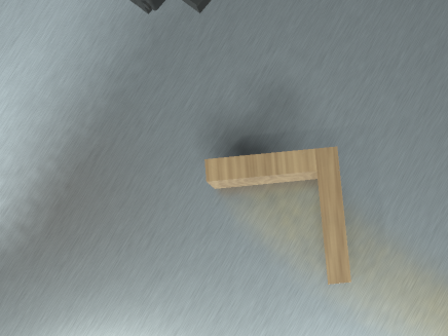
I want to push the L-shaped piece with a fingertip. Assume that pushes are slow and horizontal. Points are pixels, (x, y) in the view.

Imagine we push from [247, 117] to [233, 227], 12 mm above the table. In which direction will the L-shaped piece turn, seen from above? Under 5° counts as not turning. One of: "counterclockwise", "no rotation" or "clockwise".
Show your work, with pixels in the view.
In the view, it goes mostly down.
The center of mass is at [301, 195].
The push's line passes left of the center of mass.
Pushing down, left of the center of mass, turns it counterclockwise.
Answer: counterclockwise
